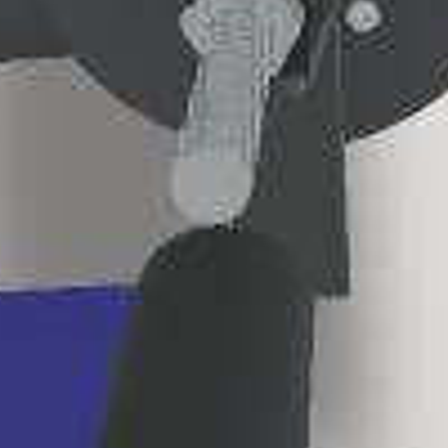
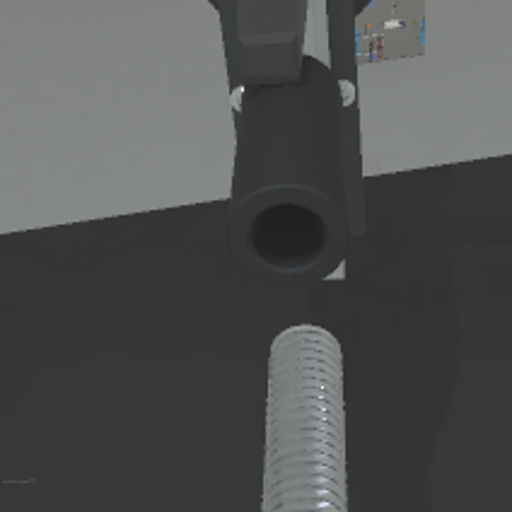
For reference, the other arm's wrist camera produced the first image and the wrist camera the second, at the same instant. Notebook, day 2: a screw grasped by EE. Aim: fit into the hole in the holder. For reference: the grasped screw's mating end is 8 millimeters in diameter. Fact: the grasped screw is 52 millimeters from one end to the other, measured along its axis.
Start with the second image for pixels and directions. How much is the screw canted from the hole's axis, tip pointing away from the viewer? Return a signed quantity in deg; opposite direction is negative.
0
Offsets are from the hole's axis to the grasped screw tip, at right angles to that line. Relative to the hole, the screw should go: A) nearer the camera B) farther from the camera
A
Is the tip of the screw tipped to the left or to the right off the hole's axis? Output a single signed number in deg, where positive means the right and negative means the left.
0
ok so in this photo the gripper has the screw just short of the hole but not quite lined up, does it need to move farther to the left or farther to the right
farther to the left
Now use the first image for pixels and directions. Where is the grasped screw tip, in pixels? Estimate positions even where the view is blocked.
(209, 188)
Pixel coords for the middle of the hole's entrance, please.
(225, 303)
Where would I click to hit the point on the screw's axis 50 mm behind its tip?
(245, 16)
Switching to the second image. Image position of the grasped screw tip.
(305, 351)
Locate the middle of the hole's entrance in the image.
(288, 239)
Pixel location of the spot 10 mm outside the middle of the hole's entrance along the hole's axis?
(286, 286)
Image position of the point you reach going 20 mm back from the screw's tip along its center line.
(304, 483)
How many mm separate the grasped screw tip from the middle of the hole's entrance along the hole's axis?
18.5 mm
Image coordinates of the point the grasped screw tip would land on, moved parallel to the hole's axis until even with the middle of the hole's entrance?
(306, 257)
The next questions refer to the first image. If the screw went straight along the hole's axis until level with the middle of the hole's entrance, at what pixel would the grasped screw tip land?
(190, 282)
